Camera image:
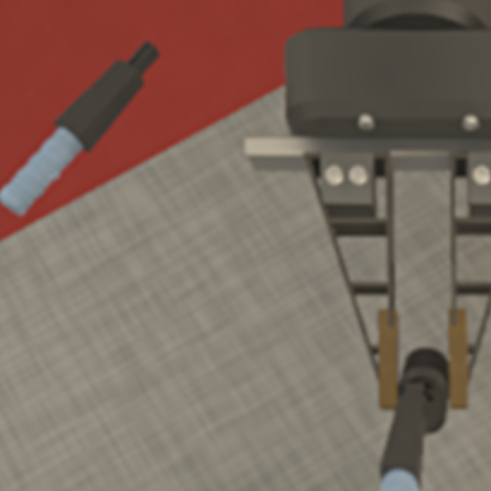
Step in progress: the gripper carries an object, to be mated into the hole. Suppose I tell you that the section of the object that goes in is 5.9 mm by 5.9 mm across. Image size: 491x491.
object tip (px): (415, 391)
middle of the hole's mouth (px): (424, 392)
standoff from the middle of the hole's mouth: 1.5 mm
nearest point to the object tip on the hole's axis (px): (424, 393)
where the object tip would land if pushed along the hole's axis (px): (416, 389)
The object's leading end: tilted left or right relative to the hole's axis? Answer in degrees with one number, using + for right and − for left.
0
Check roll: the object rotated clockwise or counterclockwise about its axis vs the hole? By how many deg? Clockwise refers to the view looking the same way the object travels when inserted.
Can't tell exactly from this view: somewhere between 3 degrees clockwise and 31 degrees counterclockwise. I'd look again from closer, or from another side.
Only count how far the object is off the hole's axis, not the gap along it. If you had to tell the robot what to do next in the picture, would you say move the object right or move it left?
I'd say move it right.
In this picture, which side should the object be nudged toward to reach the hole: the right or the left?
It should be nudged toward the right.
